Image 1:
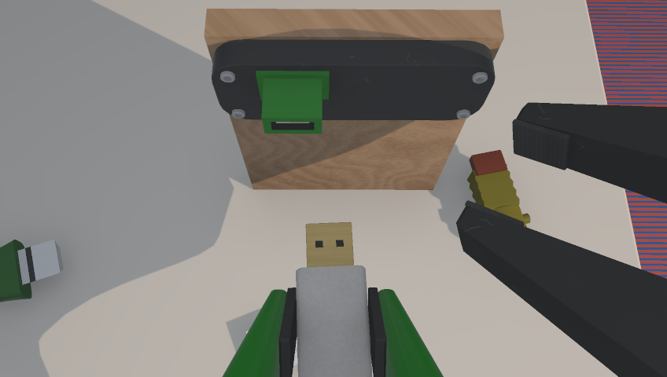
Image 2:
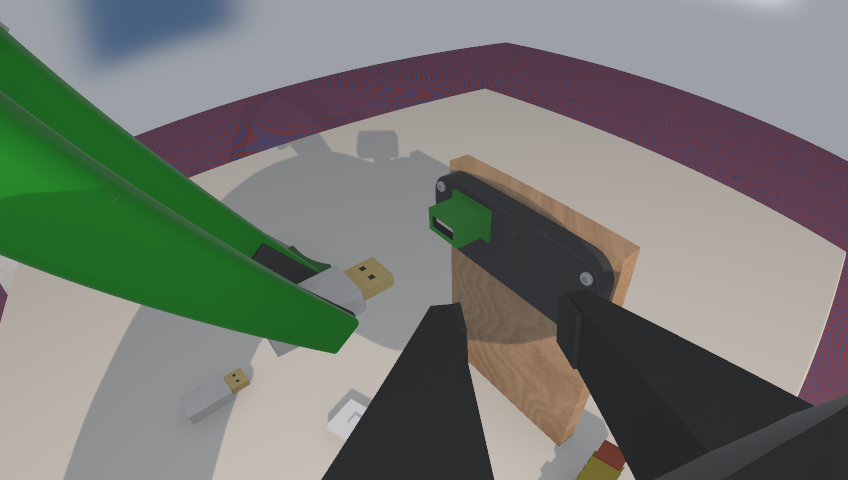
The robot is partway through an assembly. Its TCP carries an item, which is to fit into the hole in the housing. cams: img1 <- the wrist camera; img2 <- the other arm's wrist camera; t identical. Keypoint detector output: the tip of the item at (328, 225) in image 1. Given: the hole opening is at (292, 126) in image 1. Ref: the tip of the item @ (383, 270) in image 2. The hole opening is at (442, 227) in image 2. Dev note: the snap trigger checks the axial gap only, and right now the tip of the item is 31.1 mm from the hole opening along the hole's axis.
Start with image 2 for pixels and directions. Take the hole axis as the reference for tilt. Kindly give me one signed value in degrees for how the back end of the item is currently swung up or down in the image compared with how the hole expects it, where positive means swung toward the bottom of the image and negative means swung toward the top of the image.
+2°
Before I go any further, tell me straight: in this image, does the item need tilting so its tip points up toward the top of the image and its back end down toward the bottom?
No
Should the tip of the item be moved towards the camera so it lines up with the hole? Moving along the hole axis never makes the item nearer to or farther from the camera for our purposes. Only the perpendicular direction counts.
No
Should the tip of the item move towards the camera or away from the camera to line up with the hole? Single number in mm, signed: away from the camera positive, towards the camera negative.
9.6
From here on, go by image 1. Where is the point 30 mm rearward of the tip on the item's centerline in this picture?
(333, 341)
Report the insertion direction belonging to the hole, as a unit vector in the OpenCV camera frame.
[0.00, -0.93, 0.38]
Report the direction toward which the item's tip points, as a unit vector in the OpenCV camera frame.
[-0.04, -0.93, 0.36]
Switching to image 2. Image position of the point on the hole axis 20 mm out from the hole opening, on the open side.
(396, 248)
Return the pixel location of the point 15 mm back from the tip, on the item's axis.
(342, 291)
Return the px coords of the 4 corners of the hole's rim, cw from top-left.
(432, 215), (453, 229), (453, 241), (432, 226)
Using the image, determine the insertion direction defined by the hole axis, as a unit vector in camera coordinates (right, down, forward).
[0.82, -0.37, 0.44]
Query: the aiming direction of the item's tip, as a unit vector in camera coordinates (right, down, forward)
[0.79, -0.40, 0.46]
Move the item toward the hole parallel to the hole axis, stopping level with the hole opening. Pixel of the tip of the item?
(460, 234)
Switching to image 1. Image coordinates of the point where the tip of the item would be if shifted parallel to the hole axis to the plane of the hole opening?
(328, 121)
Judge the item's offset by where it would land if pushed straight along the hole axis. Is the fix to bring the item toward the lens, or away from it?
Away from the lens, 3.1 mm.
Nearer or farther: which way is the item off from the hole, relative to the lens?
Nearer
